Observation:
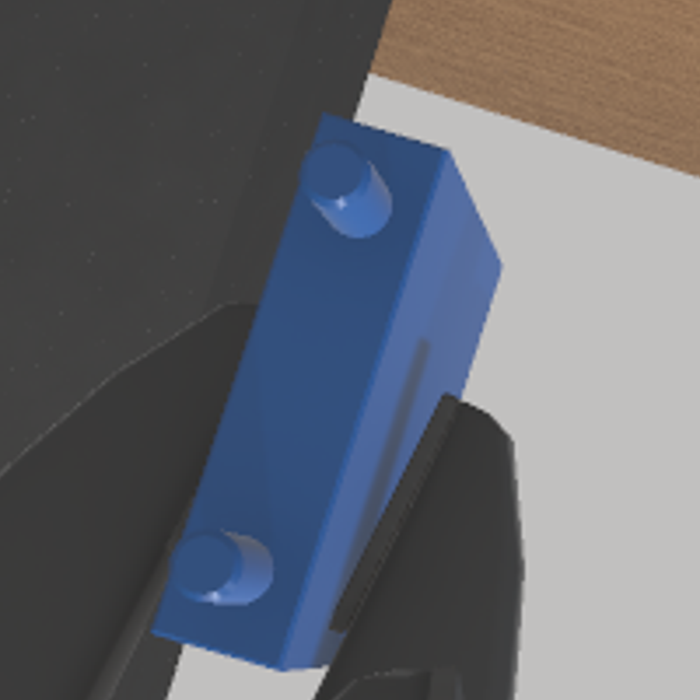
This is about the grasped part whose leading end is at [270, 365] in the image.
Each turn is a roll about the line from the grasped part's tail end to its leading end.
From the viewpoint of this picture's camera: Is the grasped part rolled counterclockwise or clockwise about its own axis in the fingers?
Counterclockwise

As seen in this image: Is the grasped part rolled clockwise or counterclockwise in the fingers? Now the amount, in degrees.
9 degrees counterclockwise
